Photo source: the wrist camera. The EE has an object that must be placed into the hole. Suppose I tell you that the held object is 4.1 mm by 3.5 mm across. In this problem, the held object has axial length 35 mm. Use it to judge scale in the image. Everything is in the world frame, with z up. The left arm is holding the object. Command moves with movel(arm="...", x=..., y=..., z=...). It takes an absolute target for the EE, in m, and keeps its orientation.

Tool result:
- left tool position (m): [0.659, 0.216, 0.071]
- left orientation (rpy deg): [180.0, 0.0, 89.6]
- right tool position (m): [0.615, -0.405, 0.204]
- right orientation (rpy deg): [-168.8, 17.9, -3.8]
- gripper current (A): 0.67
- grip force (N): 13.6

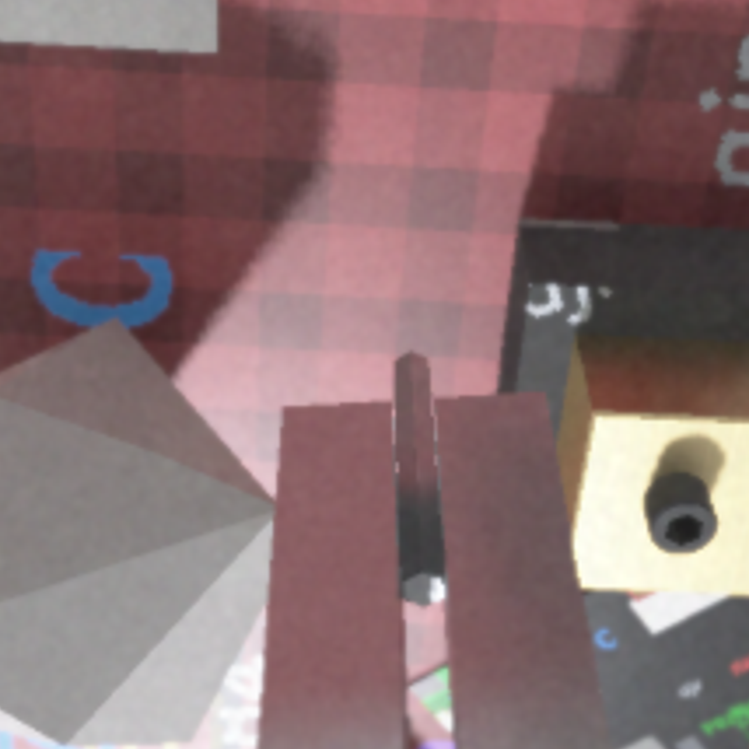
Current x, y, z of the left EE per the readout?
[0.659, 0.216, 0.071]
